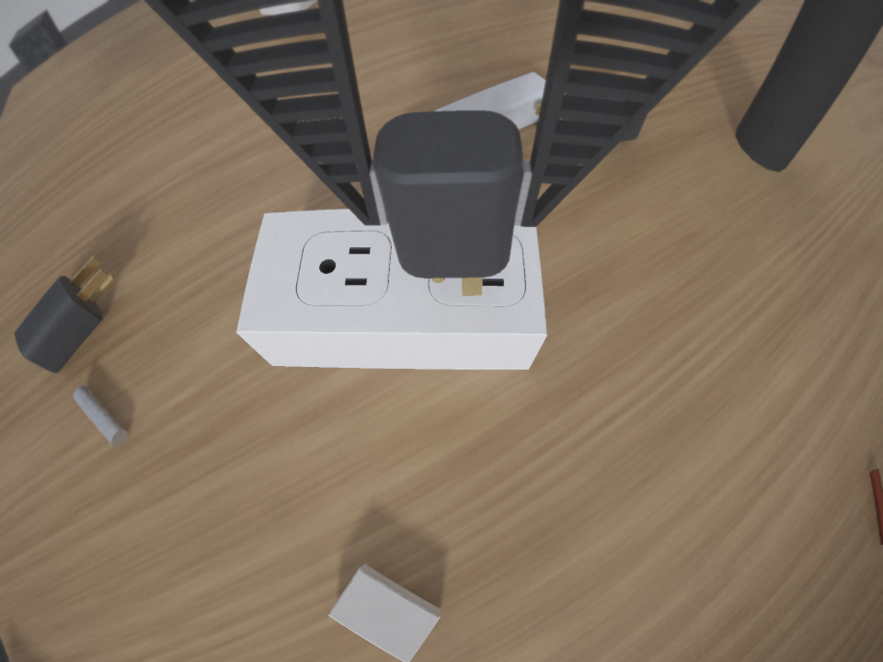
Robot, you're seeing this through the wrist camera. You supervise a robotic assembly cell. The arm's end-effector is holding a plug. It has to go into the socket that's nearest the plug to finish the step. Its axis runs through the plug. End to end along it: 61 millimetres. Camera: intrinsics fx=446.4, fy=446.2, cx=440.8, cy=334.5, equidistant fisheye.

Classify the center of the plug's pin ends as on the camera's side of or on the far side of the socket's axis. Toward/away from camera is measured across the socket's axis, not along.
Camera's side
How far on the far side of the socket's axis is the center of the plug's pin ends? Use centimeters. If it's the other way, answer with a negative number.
-0.7
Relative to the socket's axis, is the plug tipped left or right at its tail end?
Left
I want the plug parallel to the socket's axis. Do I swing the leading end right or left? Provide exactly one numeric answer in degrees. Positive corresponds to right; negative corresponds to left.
-2.6
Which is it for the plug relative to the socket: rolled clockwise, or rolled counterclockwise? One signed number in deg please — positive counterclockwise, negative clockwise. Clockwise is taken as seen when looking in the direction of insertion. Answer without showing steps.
0.0
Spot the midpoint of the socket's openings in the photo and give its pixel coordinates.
(477,266)
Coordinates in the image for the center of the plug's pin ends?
(456,277)
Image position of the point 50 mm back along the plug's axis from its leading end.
(449,173)
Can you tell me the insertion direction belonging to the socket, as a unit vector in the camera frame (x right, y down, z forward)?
[0.01, 0.38, 0.92]
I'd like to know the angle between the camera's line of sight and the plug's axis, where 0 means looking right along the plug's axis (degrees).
29.8°
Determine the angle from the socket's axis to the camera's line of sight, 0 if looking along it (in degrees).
31.4°
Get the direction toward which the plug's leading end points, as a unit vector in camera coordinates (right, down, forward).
[0.06, 0.38, 0.92]
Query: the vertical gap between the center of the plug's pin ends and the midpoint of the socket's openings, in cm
0.3 cm
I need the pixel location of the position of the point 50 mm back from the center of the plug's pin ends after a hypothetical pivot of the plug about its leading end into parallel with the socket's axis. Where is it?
(459,173)
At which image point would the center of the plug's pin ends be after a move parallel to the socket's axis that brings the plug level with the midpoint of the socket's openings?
(455,282)
